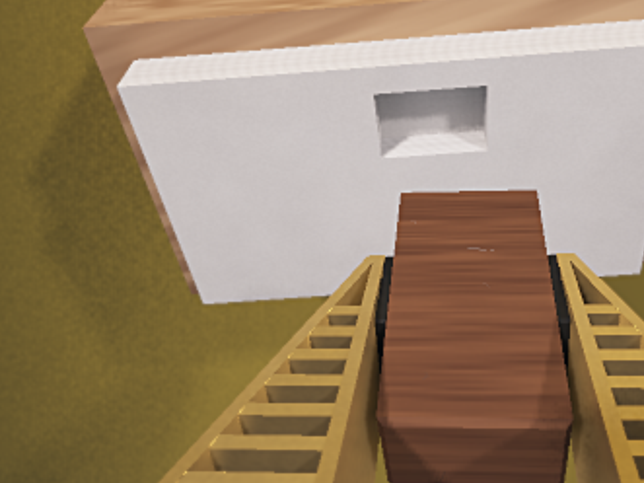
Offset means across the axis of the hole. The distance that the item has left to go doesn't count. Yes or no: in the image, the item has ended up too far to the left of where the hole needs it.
No

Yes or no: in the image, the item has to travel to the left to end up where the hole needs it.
Yes

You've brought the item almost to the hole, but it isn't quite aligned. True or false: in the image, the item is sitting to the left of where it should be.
False

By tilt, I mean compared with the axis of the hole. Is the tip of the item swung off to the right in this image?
Yes.

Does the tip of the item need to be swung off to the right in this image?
No.

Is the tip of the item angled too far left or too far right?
Too far right

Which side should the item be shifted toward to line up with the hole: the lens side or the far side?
the far side

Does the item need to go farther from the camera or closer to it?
Farther from the camera, by 5 mm.
